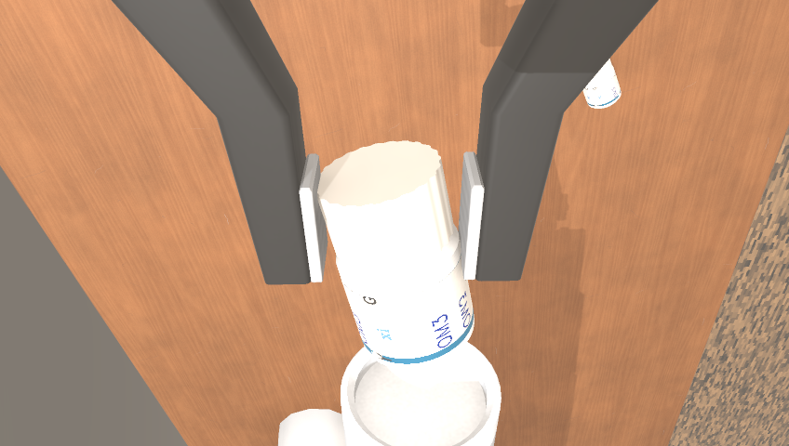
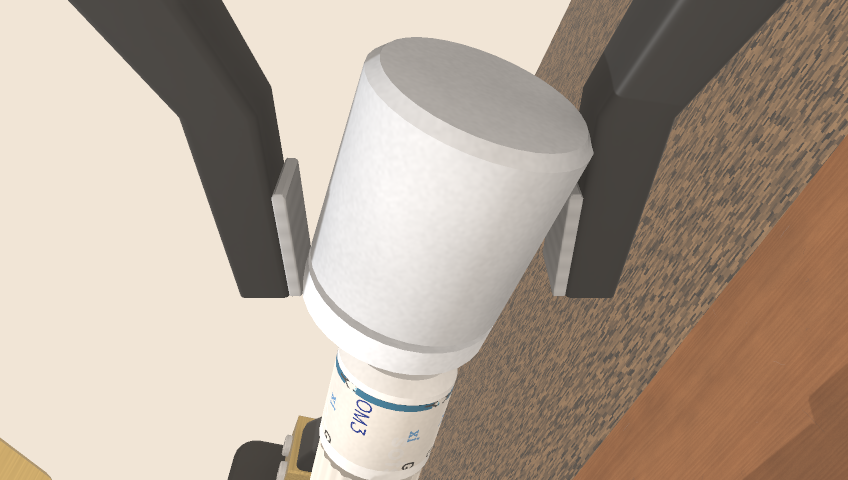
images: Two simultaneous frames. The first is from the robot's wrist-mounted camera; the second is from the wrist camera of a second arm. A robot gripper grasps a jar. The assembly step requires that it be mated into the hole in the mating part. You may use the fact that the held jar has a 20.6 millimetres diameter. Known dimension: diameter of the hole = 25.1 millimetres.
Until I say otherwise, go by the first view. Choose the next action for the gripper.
Swing the jar's back end 12 degrees to the right and 3 degrees toward the viewer, pivoting on its leading end. Shift the jar 4.1 mm toward the viewer. Then guide it straight in.
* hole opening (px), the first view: (420, 386)
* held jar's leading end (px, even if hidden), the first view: (419, 333)
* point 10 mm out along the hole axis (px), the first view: (421, 351)
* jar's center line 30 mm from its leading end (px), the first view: (383, 194)
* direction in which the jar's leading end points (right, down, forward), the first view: [0.21, 0.82, 0.54]
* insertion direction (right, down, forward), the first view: [0.01, 0.80, 0.60]
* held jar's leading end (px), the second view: (401, 347)
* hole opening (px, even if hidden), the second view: (396, 298)
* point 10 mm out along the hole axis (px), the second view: (379, 340)
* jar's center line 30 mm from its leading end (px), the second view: (364, 474)
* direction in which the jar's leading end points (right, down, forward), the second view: [0.25, -0.87, -0.42]
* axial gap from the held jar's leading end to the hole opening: 10.2 mm
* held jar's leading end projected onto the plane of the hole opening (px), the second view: (421, 305)
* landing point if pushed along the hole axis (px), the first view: (418, 369)
